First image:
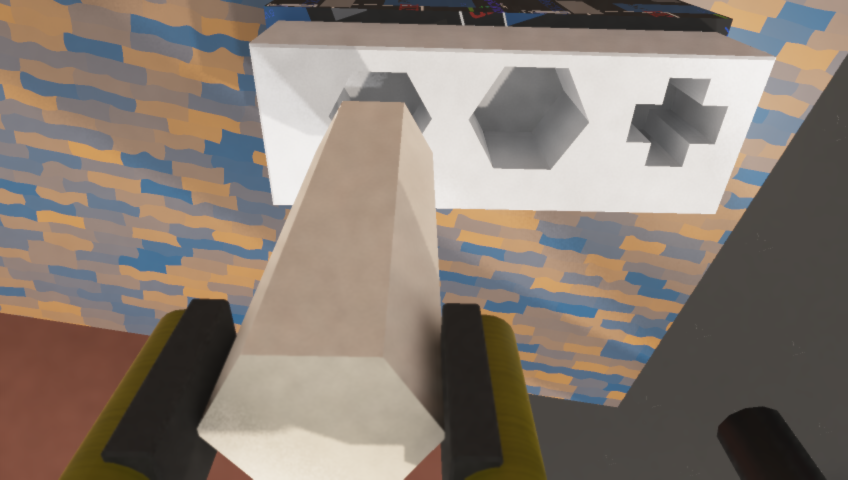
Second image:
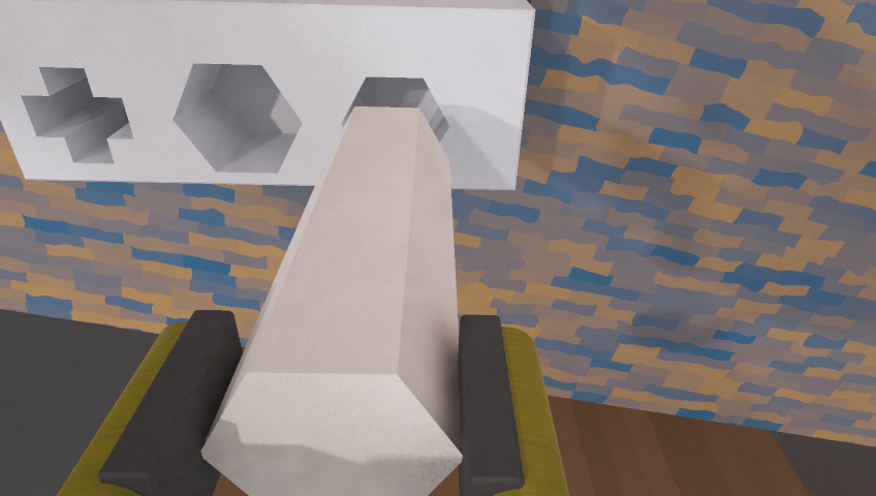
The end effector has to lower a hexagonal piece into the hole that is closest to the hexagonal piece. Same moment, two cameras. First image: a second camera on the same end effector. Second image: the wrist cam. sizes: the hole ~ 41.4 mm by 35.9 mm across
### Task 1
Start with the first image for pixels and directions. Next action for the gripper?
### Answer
It's lined up and straight, so slide it straight in.
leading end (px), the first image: x=374, y=151
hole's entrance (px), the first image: x=380, y=117
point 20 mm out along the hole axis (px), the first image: x=376, y=136
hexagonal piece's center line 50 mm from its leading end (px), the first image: x=360, y=226
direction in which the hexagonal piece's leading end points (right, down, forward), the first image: [0.00, -0.55, 0.84]
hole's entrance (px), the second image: x=395, y=125
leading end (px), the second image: x=388, y=159
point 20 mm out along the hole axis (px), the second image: x=391, y=145
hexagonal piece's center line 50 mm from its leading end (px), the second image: x=373, y=238
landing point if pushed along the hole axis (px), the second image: x=395, y=124
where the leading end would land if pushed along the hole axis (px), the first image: x=380, y=118
